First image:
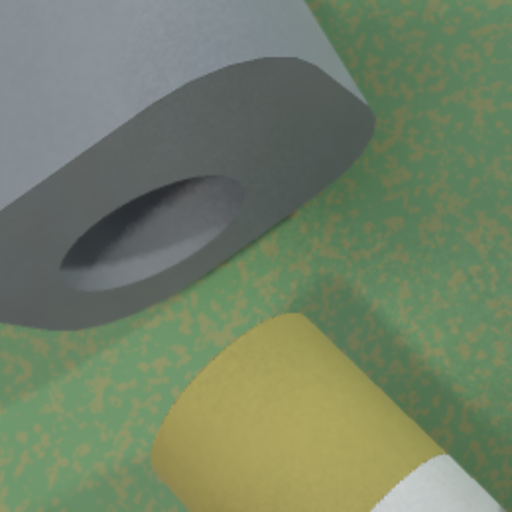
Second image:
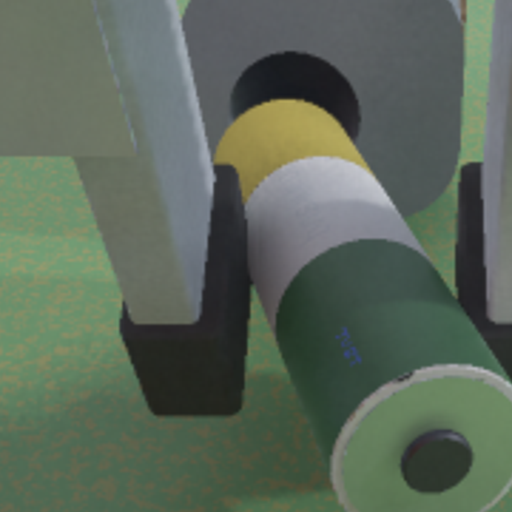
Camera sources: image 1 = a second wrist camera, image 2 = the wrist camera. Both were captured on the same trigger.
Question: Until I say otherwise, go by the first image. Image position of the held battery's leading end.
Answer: [231, 390]
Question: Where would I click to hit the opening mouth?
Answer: [155, 234]
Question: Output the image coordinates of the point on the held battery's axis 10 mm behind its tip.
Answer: [304, 466]
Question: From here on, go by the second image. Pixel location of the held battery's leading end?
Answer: [283, 167]
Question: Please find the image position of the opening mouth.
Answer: [294, 117]
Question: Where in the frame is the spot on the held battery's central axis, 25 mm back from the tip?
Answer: [327, 252]
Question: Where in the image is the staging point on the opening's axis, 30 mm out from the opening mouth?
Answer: [274, 207]
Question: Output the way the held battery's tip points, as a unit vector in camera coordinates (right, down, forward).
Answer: [-0.28, -0.54, 0.79]
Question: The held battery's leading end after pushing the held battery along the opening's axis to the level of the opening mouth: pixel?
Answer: [293, 118]
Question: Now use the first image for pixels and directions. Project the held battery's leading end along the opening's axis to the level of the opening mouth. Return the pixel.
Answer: [155, 235]
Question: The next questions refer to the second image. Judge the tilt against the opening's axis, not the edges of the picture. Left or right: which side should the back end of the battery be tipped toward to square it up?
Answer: Left
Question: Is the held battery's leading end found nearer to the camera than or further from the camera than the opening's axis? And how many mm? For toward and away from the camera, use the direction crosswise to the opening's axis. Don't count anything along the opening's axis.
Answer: 0.2 mm further
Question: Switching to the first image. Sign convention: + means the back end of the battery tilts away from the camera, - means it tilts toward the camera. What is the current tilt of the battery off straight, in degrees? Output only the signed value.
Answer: -6
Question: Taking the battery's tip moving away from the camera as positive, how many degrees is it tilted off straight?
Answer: 6°
